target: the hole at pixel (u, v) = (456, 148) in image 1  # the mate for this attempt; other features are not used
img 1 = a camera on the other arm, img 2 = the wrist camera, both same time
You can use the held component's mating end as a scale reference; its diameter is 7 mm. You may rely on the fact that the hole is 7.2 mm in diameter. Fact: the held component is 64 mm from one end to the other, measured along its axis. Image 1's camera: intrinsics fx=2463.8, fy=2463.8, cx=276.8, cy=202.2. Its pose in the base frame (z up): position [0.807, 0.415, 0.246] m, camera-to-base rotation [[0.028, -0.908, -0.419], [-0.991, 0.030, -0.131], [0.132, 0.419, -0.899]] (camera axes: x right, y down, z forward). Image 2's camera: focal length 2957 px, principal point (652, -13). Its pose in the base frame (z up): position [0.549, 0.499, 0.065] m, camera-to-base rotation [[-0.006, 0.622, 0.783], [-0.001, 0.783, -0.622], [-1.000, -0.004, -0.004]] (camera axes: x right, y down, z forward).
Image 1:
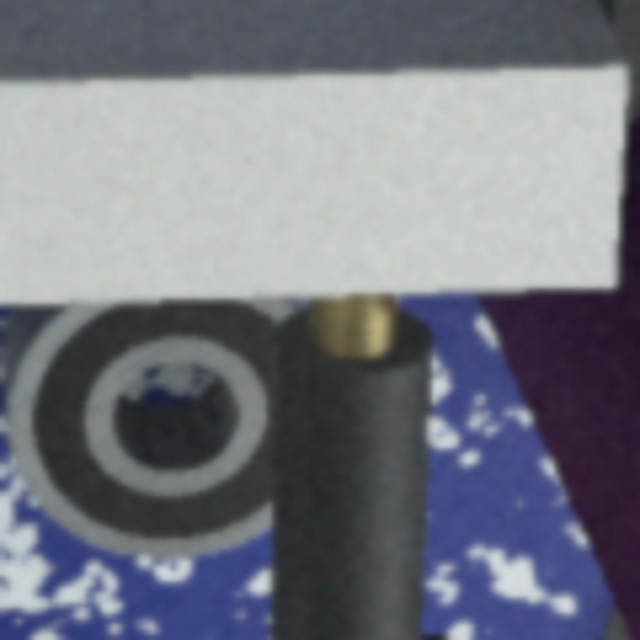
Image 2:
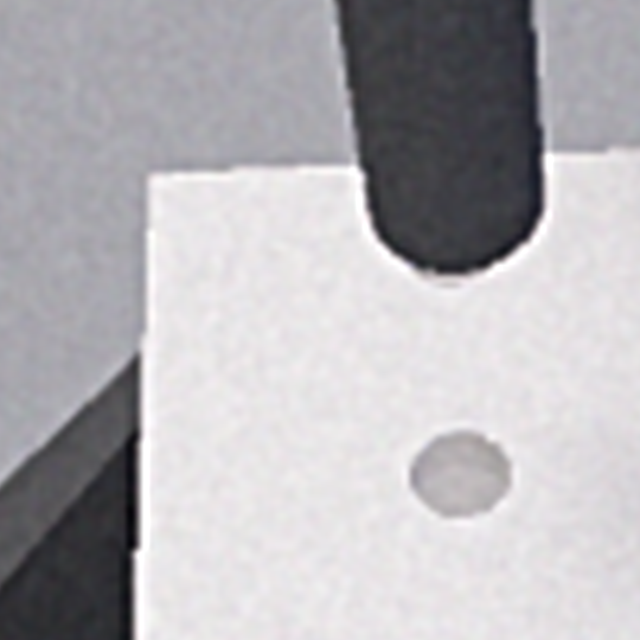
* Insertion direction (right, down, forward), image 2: [-0.03, 0.65, 0.76]
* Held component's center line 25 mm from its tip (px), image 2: (436, 16)
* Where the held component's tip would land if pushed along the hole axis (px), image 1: (355, 147)
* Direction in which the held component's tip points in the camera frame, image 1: [0.01, -0.91, -0.40]

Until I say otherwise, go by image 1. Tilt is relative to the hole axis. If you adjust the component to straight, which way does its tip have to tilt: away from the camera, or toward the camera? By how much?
Toward the camera, 3 degrees

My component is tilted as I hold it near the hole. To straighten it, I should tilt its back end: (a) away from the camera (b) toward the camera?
a
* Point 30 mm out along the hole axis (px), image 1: (447, 486)
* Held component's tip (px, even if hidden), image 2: (460, 239)
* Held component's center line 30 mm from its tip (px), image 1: (346, 609)
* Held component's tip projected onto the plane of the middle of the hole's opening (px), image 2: (463, 330)
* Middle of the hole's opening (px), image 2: (450, 246)
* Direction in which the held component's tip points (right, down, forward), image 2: [0.01, 0.63, 0.77]
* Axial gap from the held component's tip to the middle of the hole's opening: 11.3 mm
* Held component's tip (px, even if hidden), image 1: (354, 280)
